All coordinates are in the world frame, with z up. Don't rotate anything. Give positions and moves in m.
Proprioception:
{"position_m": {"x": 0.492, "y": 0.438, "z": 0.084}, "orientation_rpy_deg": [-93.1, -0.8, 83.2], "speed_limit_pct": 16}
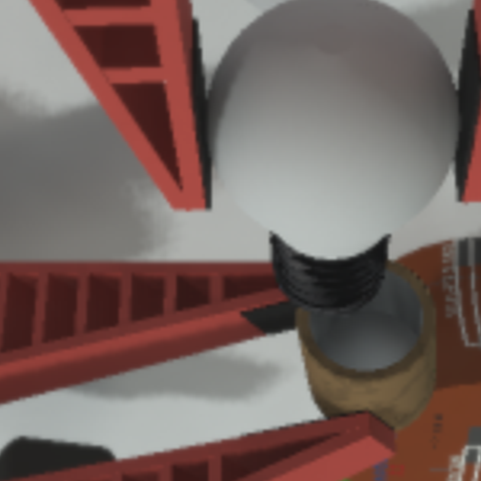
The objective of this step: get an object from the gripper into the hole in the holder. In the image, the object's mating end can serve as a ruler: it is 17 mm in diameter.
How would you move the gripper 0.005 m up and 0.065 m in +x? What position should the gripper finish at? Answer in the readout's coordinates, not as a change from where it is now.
{"x": 0.557, "y": 0.438, "z": 0.089}
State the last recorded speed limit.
16%
